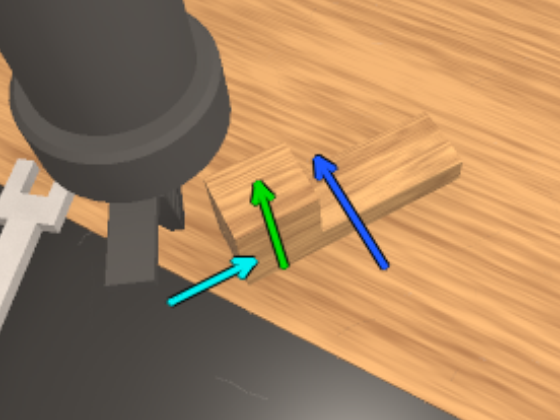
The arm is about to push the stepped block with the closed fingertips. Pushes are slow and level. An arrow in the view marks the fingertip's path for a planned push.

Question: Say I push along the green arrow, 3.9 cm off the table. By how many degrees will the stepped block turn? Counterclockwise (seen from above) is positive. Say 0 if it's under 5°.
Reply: -27

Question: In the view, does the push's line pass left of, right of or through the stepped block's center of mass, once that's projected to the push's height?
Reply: Left of it

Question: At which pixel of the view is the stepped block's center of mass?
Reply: (313, 198)

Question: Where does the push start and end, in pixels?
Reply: From (284, 265) to (258, 184)
